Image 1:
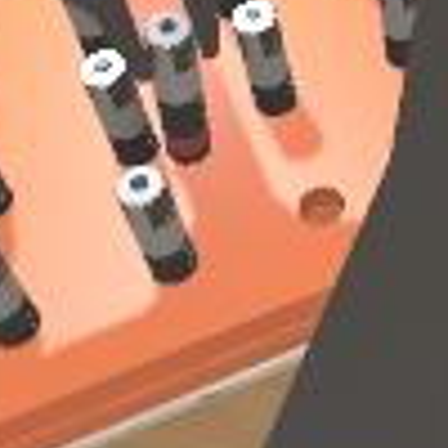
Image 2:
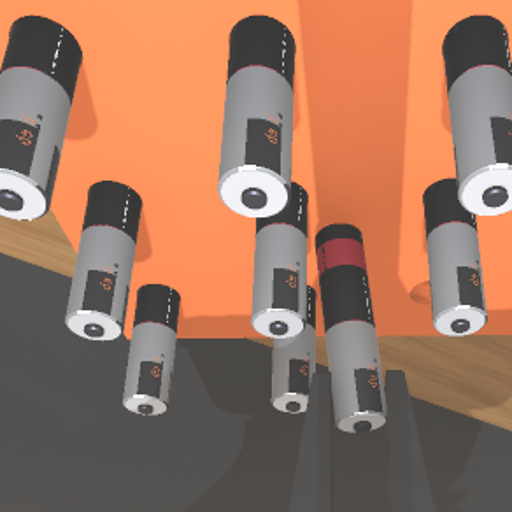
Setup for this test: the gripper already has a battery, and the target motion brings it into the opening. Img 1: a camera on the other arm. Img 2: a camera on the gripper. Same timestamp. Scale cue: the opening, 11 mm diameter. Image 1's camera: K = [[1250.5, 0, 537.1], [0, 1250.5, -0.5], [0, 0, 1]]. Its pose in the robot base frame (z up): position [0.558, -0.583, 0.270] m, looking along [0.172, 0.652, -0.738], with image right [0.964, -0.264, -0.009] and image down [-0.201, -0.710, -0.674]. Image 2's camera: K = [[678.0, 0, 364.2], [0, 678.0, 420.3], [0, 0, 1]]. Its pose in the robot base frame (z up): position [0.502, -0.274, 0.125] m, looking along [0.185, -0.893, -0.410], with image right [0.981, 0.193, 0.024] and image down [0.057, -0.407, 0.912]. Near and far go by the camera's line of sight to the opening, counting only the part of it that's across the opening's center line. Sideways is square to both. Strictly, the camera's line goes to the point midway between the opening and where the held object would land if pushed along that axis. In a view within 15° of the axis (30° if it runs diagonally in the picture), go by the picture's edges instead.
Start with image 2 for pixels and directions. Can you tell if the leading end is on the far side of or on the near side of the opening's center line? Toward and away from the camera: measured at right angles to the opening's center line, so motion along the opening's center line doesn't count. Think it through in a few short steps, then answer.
Image 2: leading end at (338, 237), opening at (430, 293)
Image 1: leading end at (189, 147), opening at (321, 206)
Let g be the gap along the axis, d the offset away from image 2's camera, and s the offset to the right in image 2
s ≈ -21.3 mm
In image 2 it looks -14.0 mm out along the axis: 0.82 g + 0.57 d + 0.04 s = -14.0
In image 1 it looks 21.6 mm out along the axis: 0.57 g - 0.81 d + 0.17 s = 21.6
Solving: g = 3.8 mm, d = -28.5 mm
Answer: near side

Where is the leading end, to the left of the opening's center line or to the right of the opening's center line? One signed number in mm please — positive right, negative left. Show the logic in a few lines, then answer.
Leading end at (338, 237), opening at (430, 293)
Gap along the axis ≈ 3.7 mm
Pushed straight in, it lands at (338, 223)
Its miss has a component of 89.0 px left
Scale that way ≈ 4.17 px/mm
Offset = 89.0 / 4.17 = 21.3 mm
Answer: -21.3

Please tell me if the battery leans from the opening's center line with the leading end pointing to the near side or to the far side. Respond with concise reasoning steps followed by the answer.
Leading end at (338, 237)
30 mm back along its center line: (353, 359)
If it were straight, that would be at (339, 356)
The difference has a component of 4.8 px to the far side
At about 2.47 px/mm, that's 4.8 / 2.47 = 1.9 mm
Its rear end leans asin(1.9 / 30) = 4° that way, so its leading end points to the near side
Answer: near side
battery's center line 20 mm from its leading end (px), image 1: (179, 96)
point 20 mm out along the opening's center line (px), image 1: (309, 156)
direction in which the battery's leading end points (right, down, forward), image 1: [-0.10, 0.66, 0.74]
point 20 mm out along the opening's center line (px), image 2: (436, 361)
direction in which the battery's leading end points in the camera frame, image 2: [-0.12, -0.93, 0.35]
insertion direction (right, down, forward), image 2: [-0.02, -0.91, 0.41]
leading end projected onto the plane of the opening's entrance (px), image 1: (192, 156)

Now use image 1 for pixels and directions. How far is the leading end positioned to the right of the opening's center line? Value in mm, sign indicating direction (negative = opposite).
-24.9
